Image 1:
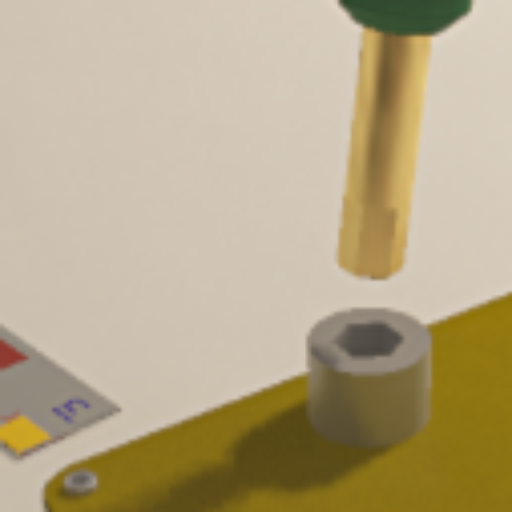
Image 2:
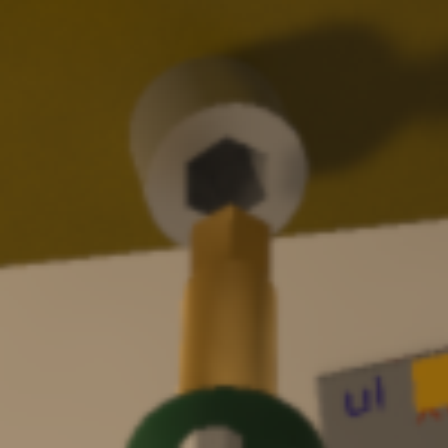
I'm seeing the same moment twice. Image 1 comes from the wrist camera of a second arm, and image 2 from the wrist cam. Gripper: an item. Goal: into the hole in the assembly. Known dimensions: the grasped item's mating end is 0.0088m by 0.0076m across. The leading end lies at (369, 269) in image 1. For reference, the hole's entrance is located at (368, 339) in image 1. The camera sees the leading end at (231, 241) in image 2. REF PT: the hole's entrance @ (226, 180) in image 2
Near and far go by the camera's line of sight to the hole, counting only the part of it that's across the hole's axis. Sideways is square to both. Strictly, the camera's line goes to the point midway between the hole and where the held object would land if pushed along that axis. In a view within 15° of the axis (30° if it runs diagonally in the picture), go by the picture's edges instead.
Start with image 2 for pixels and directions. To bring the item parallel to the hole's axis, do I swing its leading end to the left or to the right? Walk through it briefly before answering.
Leading end at (231, 241)
30 mm back along its center line: (226, 428)
If it were straight, that would be at (295, 403)
The difference has a component of 73.6 px to the left
At about 11.65 px/mm, that's 73.6 / 11.65 = 6.3 mm
Its back end leans asin(6.3 / 30) = 12° that way, so its leading end points to the right
So: Left
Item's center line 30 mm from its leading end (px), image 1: (395, 46)
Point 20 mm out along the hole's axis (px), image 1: (366, 207)
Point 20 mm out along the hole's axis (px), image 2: (266, 277)
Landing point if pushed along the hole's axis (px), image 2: (213, 196)
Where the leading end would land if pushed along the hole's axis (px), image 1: (370, 331)
